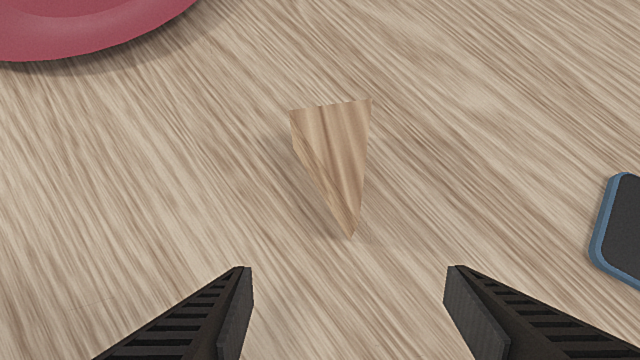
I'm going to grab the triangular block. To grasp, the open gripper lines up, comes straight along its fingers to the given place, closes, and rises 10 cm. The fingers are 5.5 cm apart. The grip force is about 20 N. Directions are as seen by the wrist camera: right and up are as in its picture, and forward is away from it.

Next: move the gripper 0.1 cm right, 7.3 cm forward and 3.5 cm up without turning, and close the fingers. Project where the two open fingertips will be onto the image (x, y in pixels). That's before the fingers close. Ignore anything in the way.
[285, 170] and [391, 169]

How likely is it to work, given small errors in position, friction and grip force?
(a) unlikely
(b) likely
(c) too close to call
c
